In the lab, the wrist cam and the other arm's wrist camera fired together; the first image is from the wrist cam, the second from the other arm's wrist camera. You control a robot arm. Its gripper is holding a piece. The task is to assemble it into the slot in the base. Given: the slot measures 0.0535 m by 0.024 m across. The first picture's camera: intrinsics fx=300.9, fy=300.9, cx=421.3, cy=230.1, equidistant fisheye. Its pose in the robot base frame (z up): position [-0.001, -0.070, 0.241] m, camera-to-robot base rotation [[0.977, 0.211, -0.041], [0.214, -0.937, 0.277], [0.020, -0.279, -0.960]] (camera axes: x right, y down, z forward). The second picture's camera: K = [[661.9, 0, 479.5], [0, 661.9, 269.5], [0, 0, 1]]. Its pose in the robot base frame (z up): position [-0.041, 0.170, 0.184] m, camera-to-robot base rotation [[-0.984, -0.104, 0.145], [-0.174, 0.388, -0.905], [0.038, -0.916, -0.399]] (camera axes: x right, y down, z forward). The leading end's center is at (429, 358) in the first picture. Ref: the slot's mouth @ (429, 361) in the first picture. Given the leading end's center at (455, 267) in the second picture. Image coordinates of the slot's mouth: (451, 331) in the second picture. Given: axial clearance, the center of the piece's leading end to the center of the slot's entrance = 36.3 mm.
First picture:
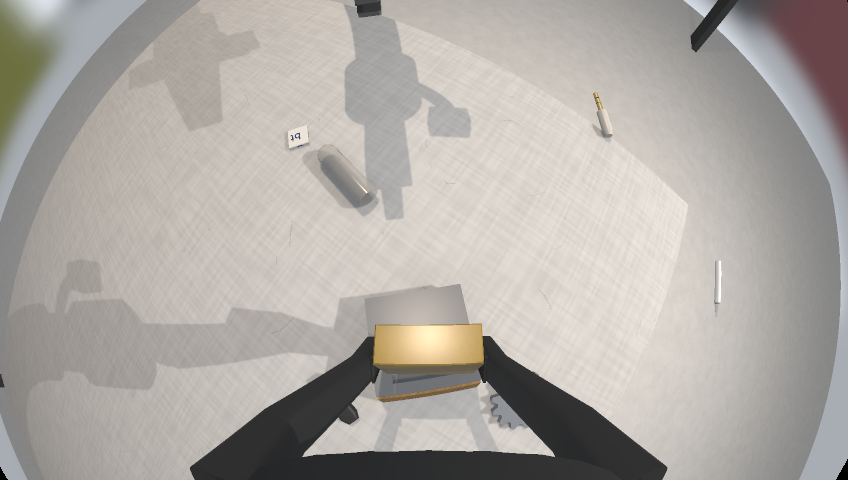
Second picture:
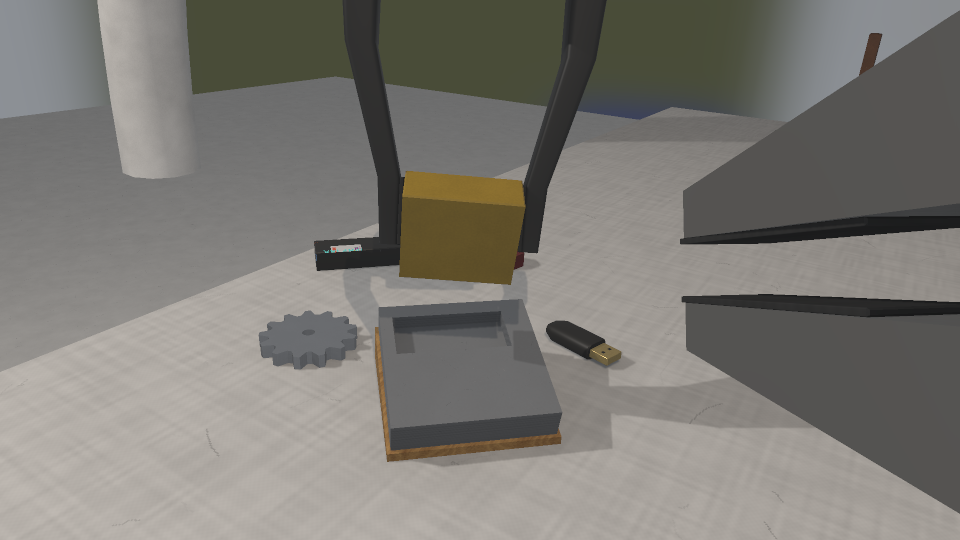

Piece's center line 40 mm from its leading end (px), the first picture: (428, 345)
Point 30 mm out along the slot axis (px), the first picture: (429, 355)
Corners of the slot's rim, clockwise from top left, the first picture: (388, 350), (463, 337), (470, 370), (392, 383)
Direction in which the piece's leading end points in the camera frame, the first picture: [0.04, 0.54, 0.84]
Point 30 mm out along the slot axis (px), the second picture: (455, 282)
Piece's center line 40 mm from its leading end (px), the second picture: (464, 192)
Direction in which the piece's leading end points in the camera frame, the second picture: [-0.11, 0.76, 0.64]
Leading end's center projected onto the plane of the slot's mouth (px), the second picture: (450, 327)
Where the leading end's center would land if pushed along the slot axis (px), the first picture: (429, 364)
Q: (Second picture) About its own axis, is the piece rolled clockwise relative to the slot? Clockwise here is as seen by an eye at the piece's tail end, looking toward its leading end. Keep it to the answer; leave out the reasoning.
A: Yes
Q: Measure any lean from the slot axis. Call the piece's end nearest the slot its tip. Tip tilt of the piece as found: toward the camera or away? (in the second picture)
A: As found, the tip is tilted 2° away from the camera.
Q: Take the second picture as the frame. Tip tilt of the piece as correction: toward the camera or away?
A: As correction, the tip should be tilted 2° toward the camera.
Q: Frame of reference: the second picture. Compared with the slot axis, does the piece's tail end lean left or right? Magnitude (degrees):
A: Right, 1 degree
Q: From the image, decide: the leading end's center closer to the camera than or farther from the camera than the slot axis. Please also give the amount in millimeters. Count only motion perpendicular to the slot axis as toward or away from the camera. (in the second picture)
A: Farther, 2.5 mm
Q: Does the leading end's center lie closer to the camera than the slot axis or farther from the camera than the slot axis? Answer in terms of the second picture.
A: Farther
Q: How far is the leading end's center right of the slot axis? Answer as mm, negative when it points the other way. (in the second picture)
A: -0.6
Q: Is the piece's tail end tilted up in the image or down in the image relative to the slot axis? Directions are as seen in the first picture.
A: Up
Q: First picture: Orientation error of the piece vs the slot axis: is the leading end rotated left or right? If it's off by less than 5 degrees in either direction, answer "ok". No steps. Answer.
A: ok
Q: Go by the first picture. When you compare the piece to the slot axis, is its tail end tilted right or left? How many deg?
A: Left, 1 degree
